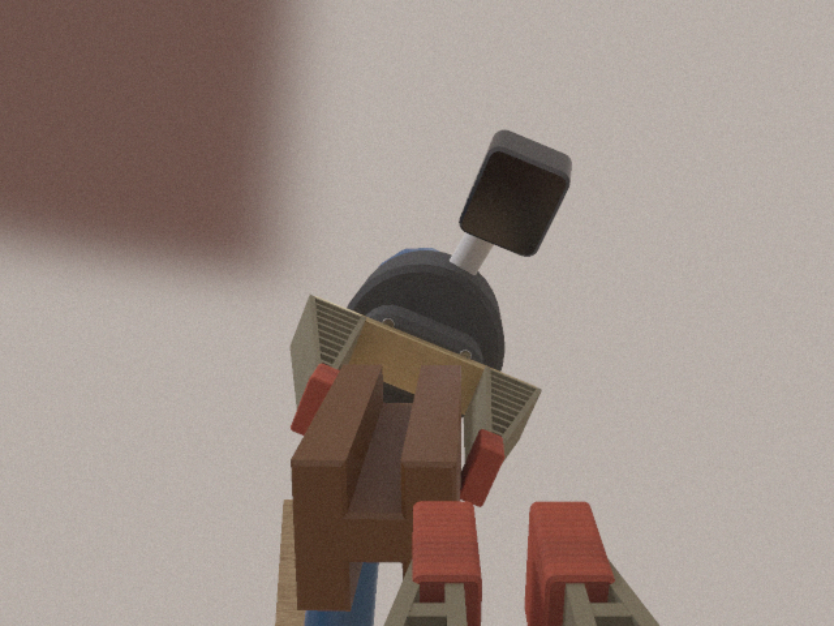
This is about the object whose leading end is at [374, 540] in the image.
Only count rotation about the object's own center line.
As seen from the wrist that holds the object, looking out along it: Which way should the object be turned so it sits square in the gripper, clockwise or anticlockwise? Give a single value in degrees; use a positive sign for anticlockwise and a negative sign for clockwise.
23
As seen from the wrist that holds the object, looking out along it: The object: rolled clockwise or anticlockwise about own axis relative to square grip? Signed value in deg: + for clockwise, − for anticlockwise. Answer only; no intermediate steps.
23
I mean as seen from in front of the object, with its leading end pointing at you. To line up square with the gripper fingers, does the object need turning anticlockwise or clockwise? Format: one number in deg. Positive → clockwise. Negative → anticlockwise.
23
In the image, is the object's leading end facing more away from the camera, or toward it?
toward
